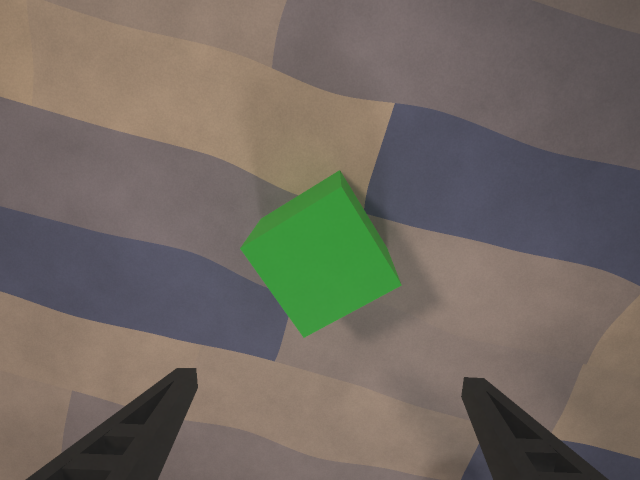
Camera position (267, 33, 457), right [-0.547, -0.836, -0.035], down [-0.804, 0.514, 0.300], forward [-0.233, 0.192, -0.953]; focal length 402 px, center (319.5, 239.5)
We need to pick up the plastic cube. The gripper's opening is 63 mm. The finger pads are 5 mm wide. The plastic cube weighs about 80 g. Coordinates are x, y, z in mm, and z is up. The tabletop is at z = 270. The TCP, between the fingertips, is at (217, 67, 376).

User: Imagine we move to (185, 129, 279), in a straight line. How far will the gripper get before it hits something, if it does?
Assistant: All the way

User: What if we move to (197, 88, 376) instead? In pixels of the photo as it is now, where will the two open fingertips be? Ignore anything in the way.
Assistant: (182, 468) and (425, 478)

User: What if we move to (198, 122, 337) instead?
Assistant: (147, 415) and (317, 421)

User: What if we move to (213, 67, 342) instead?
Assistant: (239, 319) and (435, 325)
